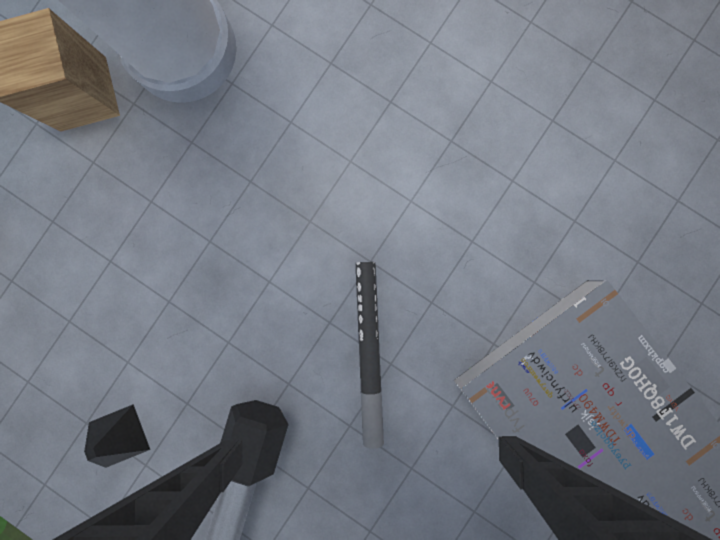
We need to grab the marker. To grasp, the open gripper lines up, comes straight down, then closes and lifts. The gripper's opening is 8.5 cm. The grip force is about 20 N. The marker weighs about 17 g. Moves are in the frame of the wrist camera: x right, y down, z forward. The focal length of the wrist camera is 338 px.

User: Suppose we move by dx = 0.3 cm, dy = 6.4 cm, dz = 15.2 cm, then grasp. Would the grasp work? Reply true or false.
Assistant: true

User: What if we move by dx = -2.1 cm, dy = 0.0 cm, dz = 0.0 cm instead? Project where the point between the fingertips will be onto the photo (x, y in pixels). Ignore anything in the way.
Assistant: (307, 450)

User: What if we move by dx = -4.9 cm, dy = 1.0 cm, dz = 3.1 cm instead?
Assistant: (252, 435)

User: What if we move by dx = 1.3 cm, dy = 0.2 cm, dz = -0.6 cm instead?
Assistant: (411, 466)

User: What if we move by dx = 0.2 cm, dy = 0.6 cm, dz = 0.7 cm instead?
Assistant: (374, 455)

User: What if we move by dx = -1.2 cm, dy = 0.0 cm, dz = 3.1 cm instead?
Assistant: (340, 411)

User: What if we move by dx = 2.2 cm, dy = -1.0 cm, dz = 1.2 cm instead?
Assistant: (429, 405)
